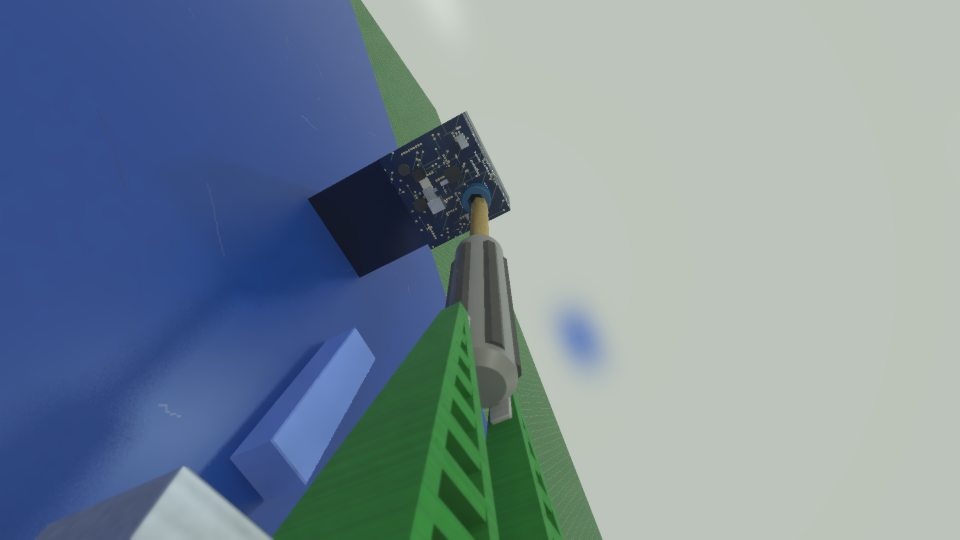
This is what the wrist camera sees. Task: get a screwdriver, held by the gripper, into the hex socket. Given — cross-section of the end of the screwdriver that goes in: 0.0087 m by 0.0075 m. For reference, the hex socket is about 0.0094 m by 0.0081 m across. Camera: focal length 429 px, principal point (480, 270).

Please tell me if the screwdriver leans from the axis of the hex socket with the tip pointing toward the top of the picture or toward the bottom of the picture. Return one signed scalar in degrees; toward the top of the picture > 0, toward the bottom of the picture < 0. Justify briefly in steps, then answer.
Tip at (479, 204)
50 mm back along its center line: (479, 239)
If it were straight, that would be at (475, 230)
The difference has a component of 9.5 px toward the bottom of the picture
At about 2.23 px/mm, that's 9.5 / 2.23 = 4.3 mm
Its tail end leans asin(4.3 / 50) = 5° that way, so its tip points toward the top of the picture
Answer: 5
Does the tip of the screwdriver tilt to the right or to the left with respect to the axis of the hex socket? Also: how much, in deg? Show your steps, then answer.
Tip at (479, 204)
50 mm back along its center line: (479, 239)
If it were straight, that would be at (475, 230)
The difference has a component of 4.1 px to the right
At about 2.32 px/mm, that's 4.1 / 2.32 = 1.8 mm
Its tail end leans asin(1.8 / 50) = 2° that way, so its tip points to the left
Answer: 2° left
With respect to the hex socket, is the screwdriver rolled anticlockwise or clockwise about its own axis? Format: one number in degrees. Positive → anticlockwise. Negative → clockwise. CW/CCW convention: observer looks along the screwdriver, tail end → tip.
0
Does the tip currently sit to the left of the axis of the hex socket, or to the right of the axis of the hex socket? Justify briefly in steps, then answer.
Tip at (479, 204), hex socket at (475, 201)
Gap along the axis ≈ 0.9 mm
Pushed straight in, it lands at (479, 203)
Its miss has a component of 3.7 px to the right
Scale that way ≈ 1.86 px/mm
Offset = 3.7 / 1.86 = 2.0 mm
Answer: right
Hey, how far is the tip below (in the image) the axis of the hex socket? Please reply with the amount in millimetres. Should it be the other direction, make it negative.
1.2
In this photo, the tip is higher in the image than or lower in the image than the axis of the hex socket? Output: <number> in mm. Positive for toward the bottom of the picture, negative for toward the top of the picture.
1.2
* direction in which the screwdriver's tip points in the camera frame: [0.00, -0.44, 0.90]
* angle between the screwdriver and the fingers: 0°
